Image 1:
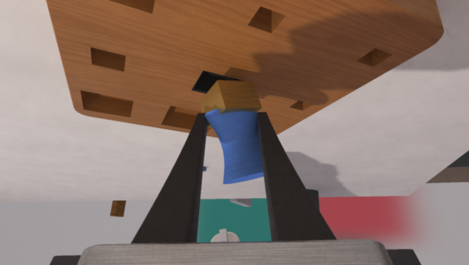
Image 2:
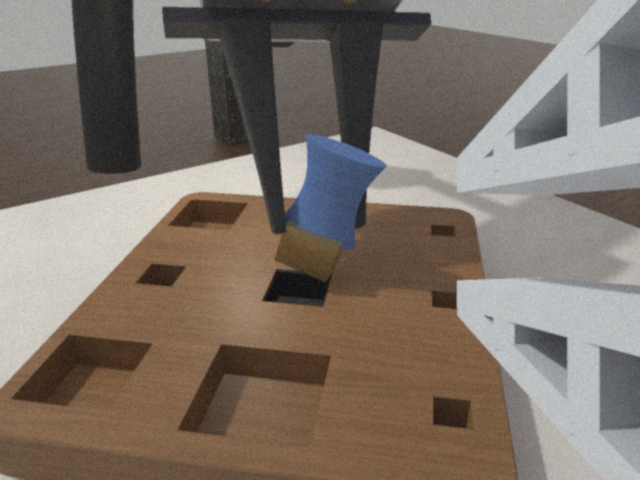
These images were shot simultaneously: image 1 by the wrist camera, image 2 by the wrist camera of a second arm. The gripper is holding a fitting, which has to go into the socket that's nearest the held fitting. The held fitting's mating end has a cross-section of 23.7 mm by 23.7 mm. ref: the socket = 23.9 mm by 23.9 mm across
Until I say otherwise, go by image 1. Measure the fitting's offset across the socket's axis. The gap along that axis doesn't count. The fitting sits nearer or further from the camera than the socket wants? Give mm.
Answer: Nearer, 8.1 mm.
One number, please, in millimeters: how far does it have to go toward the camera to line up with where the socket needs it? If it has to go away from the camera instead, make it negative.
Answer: -8.1 mm
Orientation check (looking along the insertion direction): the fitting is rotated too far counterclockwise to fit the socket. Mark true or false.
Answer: False
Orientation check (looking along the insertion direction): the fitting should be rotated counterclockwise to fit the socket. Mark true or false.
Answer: True
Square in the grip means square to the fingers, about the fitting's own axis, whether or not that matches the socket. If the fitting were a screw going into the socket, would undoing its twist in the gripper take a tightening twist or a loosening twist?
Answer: It would take a loosening twist of 30 degrees.
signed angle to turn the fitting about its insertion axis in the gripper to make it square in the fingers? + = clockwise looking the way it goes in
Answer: -30°
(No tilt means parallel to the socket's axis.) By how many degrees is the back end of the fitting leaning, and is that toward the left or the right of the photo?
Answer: 18°, toward the right.
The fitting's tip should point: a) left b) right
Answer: b
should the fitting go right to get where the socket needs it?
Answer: no
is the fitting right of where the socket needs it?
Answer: yes
